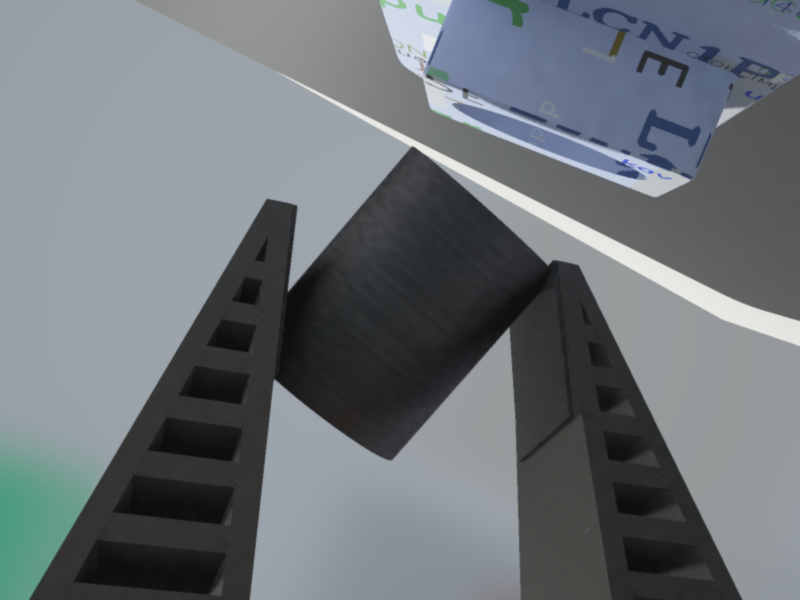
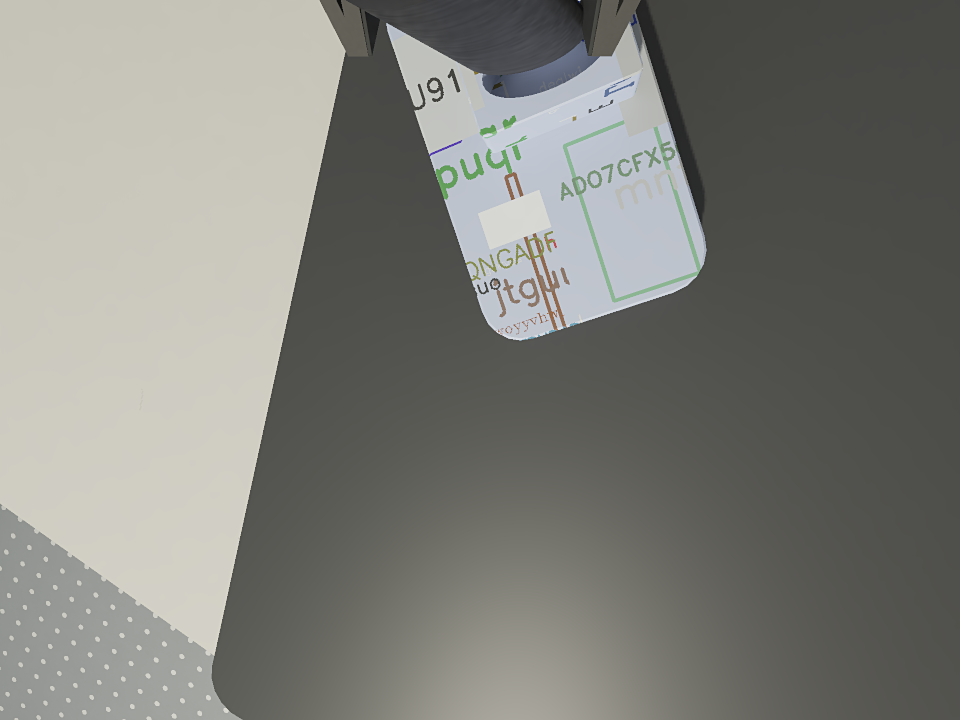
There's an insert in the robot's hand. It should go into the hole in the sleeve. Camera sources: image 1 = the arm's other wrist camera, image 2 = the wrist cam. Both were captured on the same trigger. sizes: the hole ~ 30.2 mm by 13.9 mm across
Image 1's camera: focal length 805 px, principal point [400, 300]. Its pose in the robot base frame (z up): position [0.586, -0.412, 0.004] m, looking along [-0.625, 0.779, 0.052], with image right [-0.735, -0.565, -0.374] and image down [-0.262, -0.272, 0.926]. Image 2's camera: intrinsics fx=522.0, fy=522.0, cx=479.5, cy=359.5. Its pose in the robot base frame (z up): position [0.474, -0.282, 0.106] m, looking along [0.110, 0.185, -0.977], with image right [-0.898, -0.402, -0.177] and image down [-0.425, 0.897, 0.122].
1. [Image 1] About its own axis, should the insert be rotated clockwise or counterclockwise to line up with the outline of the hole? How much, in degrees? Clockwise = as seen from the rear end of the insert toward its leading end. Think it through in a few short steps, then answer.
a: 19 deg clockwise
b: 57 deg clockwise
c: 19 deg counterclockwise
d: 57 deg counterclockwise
Across its leading end, its midline runs from [414, 147] to [552, 272]
Matched to the hole, that would run from [412, 149] to [559, 275]
So it's rolled about 19° clockwise
So: c

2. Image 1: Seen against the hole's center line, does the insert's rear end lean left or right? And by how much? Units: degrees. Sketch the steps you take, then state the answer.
Leading end at [485, 211]
30 mm back along its center line: [352, 365]
If it were straight, that would be at [408, 400]
The difference has a component of 65.1 px left
At about 6.72 px/mm, that's 65.1 / 6.72 = 9.7 mm
Its rear end leans asin(9.7 / 30) = 19° that way, so its leading end points right
So: 19 deg left

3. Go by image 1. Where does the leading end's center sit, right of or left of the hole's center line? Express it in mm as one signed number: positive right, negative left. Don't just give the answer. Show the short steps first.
Leading end at [485, 211], hole at [548, 141]
Gap along the axis ≈ 12.8 mm
Pushed straight in, it lands at [519, 130]
Its miss has a component of 31.6 px left
Scale that way ≈ 6.9 px/mm
Offset = 31.6 / 6.9 = 4.6 mm
So: -4.6

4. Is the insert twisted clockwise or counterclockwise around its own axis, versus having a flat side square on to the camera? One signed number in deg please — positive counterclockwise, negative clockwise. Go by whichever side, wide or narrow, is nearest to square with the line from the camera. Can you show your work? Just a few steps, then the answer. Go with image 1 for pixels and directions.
Across its leading end, its midline runs from [414, 147] to [552, 272]
Square to the camera, that would run from [412, 148] to [559, 275]
So it's rolled about 16° clockwise
So: -16
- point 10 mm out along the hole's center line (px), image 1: [522, 205]
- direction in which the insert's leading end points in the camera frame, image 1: [0.65, -0.75, -0.07]
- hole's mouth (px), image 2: [545, 57]
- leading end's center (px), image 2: [519, 38]
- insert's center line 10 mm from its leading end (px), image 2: [498, 21]
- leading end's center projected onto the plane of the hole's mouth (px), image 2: [525, 65]
